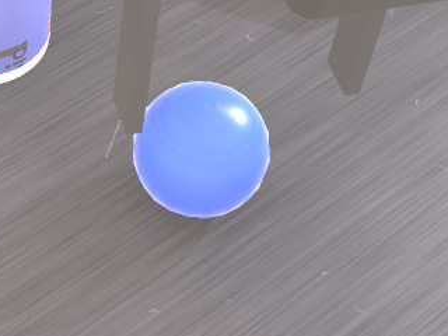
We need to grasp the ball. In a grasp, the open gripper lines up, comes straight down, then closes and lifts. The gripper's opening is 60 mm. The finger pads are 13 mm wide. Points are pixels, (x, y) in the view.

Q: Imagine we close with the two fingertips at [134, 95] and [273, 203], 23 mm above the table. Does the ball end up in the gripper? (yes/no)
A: yes
